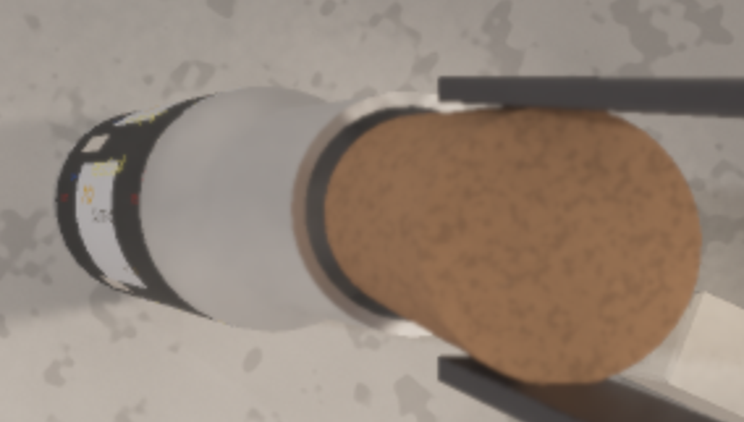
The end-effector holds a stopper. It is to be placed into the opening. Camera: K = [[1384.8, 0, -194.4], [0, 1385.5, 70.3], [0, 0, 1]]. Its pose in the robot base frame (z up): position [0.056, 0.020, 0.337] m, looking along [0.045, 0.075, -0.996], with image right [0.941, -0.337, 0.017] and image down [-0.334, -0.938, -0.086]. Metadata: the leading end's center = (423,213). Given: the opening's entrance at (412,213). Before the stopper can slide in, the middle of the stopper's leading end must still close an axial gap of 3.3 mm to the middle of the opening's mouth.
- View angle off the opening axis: 25°
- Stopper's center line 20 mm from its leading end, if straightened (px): (502,216)
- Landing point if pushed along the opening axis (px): (411,212)
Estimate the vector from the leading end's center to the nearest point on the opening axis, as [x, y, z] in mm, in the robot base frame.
[0.0, 0.0, 0.0]
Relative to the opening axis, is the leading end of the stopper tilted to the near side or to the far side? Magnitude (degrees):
0°
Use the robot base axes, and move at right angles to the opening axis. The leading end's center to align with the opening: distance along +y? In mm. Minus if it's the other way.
0.0
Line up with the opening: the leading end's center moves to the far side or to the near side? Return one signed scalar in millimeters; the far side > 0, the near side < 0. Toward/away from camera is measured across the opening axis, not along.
0.0
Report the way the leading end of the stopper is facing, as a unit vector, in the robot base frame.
[0.04, 0.08, -1.00]
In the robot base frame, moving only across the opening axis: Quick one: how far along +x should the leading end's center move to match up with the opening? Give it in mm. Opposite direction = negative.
0.0
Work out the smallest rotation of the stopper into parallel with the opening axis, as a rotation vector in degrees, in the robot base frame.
[-4, 2, 0]
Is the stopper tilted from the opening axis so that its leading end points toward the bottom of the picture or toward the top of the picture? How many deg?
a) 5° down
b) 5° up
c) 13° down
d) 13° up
b
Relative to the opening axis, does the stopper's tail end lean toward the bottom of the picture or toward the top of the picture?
Down
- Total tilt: 5°
